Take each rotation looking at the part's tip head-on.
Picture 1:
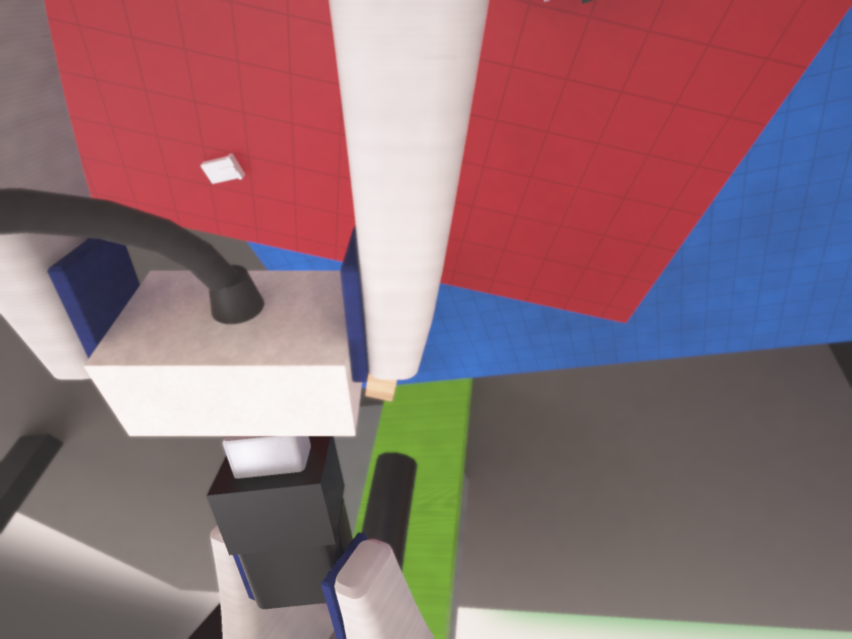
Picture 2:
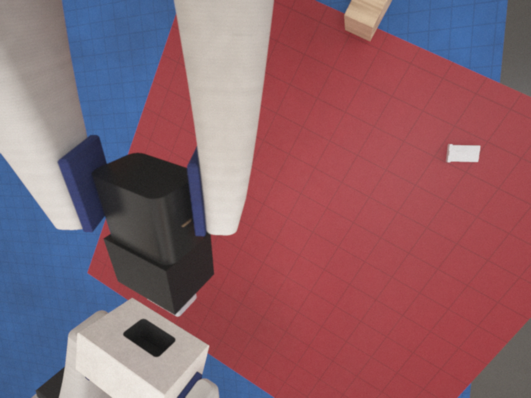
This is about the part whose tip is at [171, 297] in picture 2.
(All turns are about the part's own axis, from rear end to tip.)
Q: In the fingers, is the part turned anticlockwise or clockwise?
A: Anticlockwise

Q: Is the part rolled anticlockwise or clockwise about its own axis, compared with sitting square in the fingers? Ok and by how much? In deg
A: 29° anticlockwise
